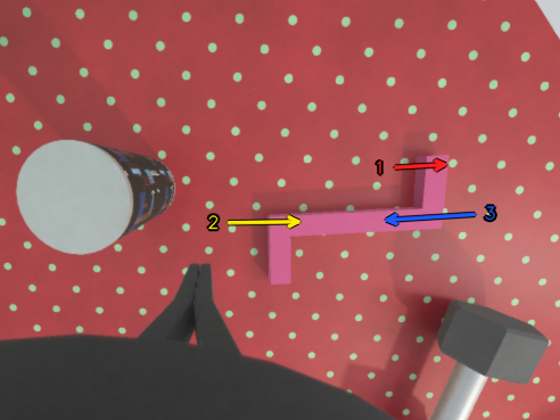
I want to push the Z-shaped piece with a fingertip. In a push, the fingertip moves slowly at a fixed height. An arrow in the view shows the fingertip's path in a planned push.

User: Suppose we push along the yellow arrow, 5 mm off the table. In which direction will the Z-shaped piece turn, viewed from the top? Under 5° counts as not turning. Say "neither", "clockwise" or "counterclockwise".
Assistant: neither
